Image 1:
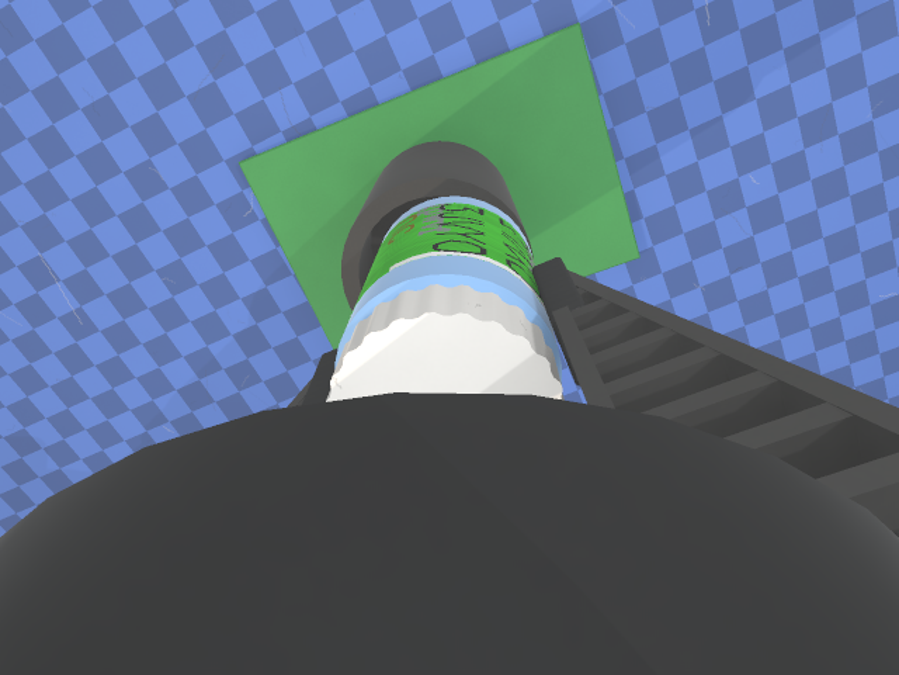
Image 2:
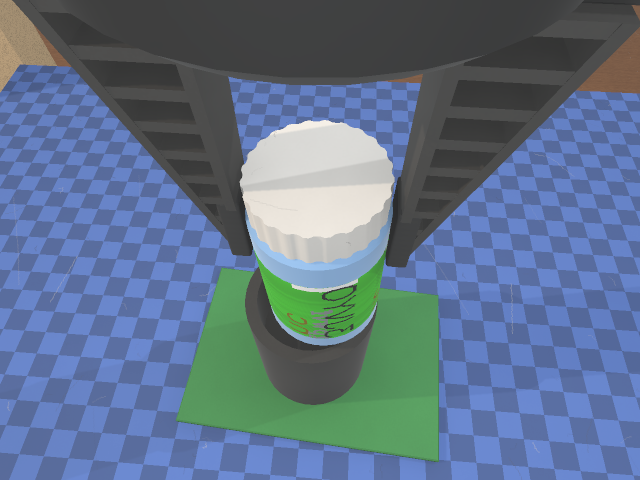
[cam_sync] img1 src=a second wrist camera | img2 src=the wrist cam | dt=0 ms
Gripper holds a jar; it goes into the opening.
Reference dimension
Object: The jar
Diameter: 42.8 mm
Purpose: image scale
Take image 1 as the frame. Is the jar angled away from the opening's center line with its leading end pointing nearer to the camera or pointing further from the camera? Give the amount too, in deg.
0.8 degrees nearer
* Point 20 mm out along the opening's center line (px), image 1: (436, 302)
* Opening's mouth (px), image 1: (437, 275)
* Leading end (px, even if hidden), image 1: (454, 272)
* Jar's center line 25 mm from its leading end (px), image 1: (452, 307)
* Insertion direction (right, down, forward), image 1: [0.00, -0.42, 0.91]
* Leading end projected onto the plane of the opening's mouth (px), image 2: (323, 298)
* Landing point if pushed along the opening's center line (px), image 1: (454, 268)
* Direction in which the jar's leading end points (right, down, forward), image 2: [0.03, 0.54, 0.84]
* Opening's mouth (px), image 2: (311, 297)

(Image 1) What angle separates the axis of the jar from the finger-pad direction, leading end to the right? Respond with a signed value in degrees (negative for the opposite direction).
1.9

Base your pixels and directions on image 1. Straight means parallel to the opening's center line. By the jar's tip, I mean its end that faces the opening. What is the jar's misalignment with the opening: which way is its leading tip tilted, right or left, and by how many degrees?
Right, 1.7 degrees

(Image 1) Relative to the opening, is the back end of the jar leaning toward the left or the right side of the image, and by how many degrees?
Toward the left side, 1.7 degrees
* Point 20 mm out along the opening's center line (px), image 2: (310, 274)

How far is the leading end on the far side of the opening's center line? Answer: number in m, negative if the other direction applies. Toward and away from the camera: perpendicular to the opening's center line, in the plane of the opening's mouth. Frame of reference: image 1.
-0.002

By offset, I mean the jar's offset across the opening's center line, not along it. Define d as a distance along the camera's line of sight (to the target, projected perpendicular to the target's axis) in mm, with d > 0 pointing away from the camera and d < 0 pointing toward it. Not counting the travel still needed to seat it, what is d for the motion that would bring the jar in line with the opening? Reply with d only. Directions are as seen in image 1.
2
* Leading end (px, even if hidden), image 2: (323, 295)
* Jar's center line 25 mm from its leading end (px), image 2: (322, 265)
